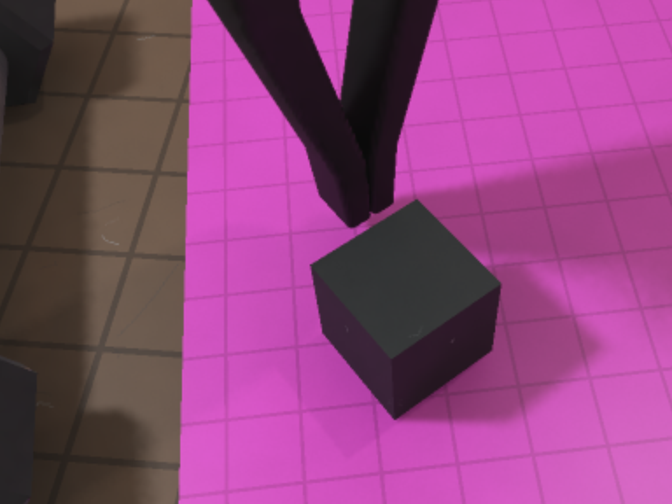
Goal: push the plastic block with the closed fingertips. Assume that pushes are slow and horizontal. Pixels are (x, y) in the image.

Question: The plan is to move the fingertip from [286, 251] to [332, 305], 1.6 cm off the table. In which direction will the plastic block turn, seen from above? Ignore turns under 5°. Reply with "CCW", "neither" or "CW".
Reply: CCW
